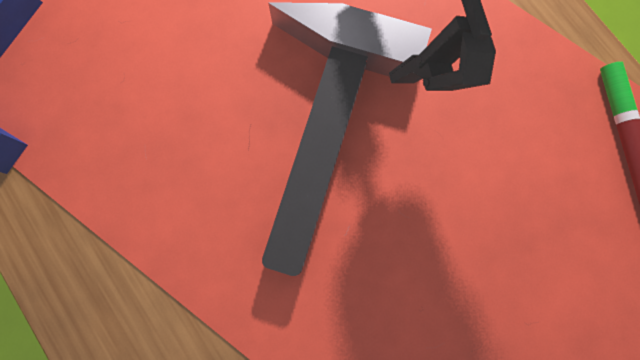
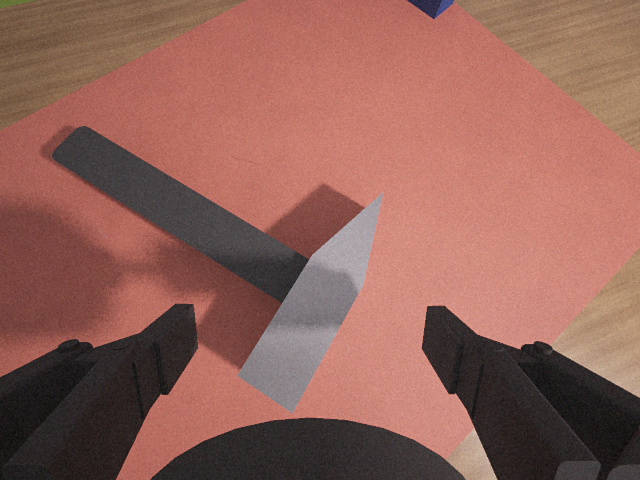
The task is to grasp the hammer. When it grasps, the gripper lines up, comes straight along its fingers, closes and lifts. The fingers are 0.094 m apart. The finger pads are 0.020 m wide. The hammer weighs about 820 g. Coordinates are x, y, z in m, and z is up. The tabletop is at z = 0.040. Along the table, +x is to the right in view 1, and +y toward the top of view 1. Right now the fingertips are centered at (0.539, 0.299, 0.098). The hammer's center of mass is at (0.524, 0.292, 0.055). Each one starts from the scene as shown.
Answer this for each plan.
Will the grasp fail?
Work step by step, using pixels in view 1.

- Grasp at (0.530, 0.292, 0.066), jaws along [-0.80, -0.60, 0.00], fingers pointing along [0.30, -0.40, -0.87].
Open fingertips: (314, 77) and (413, 7)
Their height above the table: 0.026 m
Way in: clear.
The fingers overlap it by 0.012 m from their tips.
They meet a corner or a slope.
That's too steep for friction to hold.
Answer: Yes

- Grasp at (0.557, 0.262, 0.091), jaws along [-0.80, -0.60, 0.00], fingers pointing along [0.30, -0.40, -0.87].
Open fingertips: (354, 104) and (460, 28)
Their height above the table: 0.051 m
Way in: clear.
Between the pads: nothing. They close 0.016 m short of it.
Answer: Yes
